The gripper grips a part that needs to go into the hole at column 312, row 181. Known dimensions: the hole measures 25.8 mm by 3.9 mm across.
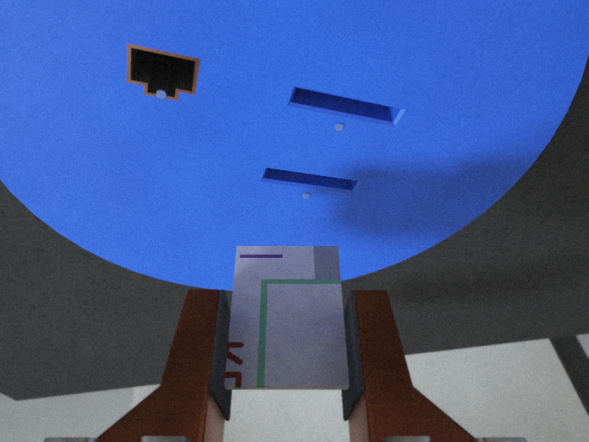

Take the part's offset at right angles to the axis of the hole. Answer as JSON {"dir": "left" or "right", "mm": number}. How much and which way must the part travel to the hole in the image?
{"dir": "right", "mm": 9}
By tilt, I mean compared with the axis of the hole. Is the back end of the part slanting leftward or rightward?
It slants leftward.
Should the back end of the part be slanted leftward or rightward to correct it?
It should be slanted rightward.
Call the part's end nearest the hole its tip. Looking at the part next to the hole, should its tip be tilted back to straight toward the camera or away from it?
Its tip should be tilted back away from the camera.
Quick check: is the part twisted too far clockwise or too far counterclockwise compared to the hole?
counterclockwise
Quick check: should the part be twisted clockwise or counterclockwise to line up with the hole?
clockwise
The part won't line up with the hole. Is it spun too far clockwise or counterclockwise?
It's spun 16.6° too far counterclockwise.
